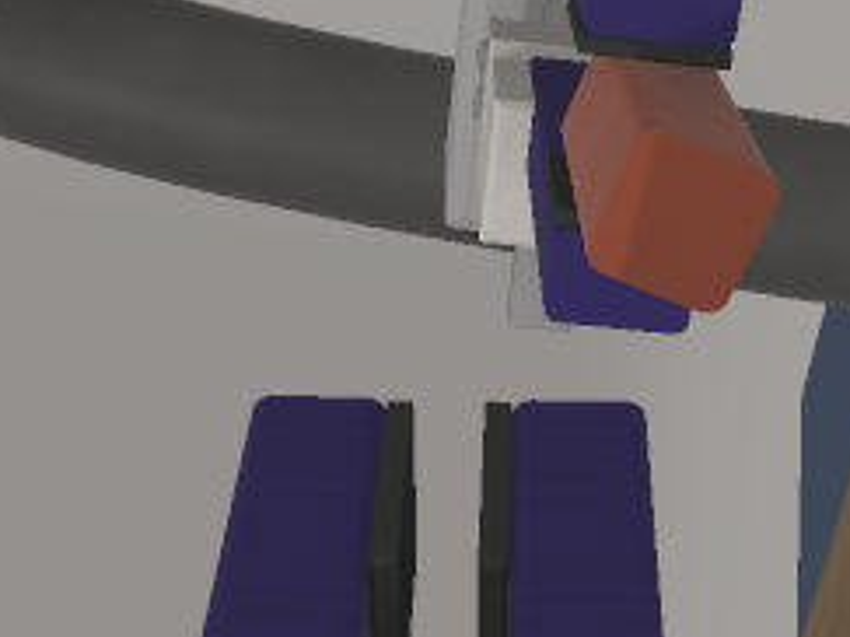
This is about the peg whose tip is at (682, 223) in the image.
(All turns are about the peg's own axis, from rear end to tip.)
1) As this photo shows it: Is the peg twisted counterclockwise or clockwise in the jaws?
Clockwise
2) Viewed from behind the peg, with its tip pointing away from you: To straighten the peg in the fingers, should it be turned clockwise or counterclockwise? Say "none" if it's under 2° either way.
Clockwise
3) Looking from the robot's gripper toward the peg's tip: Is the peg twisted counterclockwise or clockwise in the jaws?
Counterclockwise
